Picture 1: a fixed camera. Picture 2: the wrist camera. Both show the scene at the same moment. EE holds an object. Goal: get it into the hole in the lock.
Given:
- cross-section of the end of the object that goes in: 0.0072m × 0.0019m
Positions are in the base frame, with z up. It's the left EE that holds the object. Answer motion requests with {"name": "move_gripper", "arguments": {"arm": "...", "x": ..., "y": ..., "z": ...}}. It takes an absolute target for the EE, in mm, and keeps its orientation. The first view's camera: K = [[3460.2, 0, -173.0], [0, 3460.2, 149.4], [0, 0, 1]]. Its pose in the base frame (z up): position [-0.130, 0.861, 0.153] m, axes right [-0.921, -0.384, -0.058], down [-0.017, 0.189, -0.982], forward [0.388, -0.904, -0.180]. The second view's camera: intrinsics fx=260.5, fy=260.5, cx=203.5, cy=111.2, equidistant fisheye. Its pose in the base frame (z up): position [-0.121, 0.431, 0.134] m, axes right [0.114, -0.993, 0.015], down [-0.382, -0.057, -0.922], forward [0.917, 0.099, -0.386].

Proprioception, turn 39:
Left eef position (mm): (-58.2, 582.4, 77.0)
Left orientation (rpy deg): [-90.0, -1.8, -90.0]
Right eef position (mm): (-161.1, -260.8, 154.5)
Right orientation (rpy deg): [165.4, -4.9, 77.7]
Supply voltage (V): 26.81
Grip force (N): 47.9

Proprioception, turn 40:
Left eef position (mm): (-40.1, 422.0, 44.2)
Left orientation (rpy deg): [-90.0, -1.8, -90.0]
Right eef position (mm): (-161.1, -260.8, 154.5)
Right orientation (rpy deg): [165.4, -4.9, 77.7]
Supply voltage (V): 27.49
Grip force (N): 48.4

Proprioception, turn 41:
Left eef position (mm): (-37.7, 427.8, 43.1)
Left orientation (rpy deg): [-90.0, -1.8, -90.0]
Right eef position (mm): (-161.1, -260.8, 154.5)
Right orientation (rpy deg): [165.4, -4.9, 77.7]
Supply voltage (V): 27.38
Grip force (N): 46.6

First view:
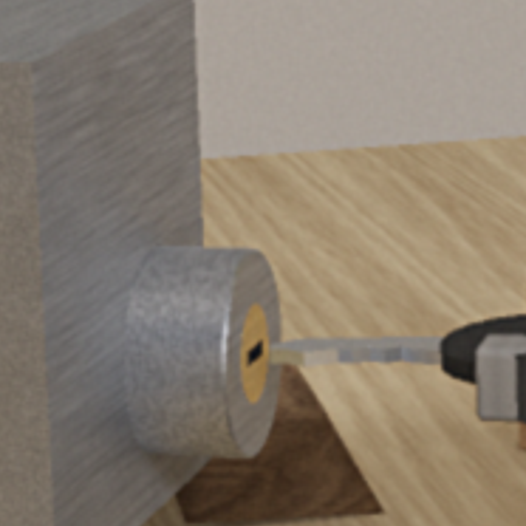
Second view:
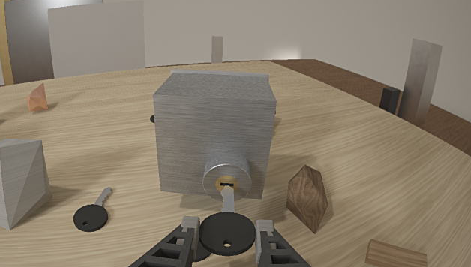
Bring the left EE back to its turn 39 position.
{"name": "move_gripper", "arguments": {"arm": "left", "x": -58.2, "y": 582.4, "z": 77.0}}
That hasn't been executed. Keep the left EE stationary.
{"name": "move_gripper", "arguments": {"arm": "left", "x": -37.7, "y": 427.8, "z": 43.1}}
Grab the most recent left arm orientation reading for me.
[-90.0, -1.8, -90.0]
